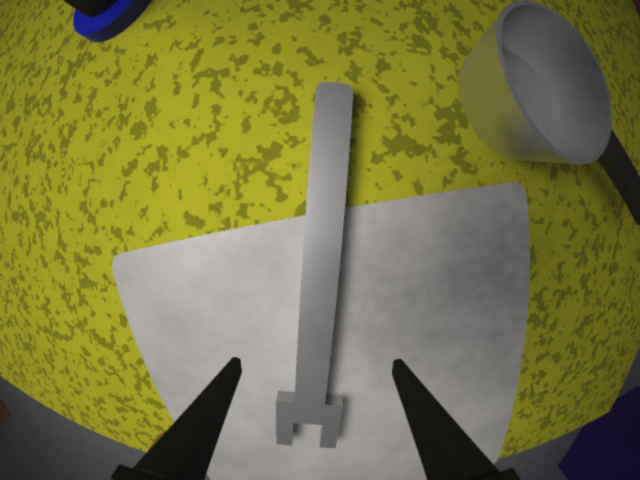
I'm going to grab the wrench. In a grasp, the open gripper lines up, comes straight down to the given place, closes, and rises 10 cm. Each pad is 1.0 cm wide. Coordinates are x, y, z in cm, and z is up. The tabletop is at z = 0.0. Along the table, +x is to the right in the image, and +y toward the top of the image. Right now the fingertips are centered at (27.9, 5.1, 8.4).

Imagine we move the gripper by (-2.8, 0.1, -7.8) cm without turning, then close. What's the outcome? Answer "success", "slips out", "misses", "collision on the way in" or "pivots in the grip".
collision on the way in

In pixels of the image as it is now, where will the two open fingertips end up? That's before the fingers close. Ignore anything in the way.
(230, 299) and (325, 302)
